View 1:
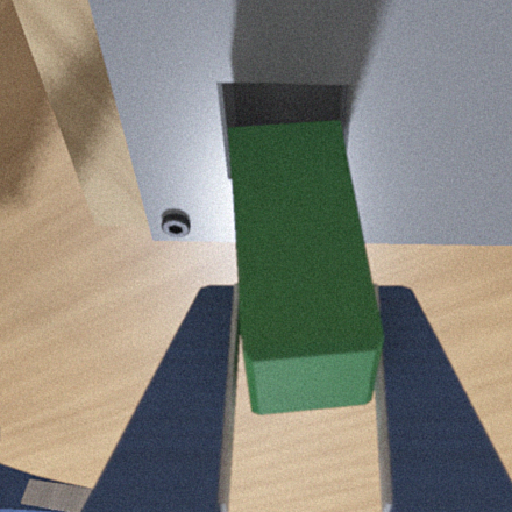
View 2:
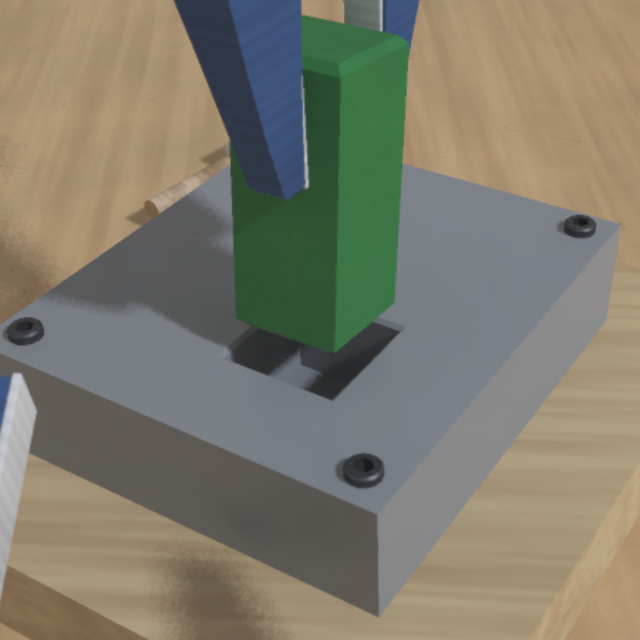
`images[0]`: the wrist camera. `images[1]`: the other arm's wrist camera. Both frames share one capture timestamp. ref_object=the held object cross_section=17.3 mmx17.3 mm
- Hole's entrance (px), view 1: (285, 135)
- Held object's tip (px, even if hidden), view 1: (285, 160)
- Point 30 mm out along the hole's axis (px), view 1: (281, 280)
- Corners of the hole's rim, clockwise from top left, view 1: (221, 85), (348, 87), (341, 178), (231, 177)
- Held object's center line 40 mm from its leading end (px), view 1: (312, 373)
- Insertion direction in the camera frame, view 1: [0.00, -0.83, 0.55]
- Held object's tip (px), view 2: (316, 317)
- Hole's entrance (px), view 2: (312, 341)
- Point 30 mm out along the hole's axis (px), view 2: (302, 165)
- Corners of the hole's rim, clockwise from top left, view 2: (223, 355), (295, 291), (400, 327), (331, 396)
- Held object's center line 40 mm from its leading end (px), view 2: (319, 51)
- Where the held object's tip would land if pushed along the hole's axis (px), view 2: (317, 343)
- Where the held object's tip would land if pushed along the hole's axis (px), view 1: (285, 140)

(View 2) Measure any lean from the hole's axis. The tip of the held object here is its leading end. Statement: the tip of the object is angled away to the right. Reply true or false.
false

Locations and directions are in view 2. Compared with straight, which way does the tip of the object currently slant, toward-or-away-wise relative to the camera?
Toward the camera

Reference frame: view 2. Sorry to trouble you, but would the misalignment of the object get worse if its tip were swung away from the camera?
No

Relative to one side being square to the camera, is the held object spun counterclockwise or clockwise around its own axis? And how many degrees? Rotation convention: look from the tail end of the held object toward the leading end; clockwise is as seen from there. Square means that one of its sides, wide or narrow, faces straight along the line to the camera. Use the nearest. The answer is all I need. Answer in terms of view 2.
Clockwise, 32°

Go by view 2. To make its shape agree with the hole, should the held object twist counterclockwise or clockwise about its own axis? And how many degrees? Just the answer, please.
Clockwise, 1°

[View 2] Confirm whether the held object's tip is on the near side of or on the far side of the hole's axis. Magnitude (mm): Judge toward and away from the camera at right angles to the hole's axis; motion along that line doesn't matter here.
Near side, 0.6 mm

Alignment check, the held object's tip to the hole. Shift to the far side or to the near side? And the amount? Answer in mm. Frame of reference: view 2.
Far side, 0.6 mm

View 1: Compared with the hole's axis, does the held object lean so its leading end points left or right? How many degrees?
Left, 6°

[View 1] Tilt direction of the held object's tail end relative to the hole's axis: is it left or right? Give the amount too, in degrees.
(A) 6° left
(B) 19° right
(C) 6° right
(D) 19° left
C

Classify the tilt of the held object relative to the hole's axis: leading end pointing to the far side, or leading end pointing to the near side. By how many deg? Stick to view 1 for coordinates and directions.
Far side, 1°
